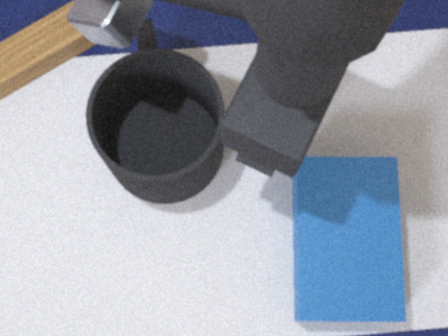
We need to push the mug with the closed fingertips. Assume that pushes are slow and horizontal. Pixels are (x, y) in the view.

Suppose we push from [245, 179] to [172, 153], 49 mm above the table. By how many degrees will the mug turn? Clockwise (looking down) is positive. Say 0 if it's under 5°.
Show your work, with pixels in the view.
In the view, it goes mostly left.
The center of mass is at [160, 126]. Projected to the push's height, it's at [158, 118].
The push's line passes below the center of mass.
Pushing left, below the center of mass, turns it clockwise.
Answer: 8
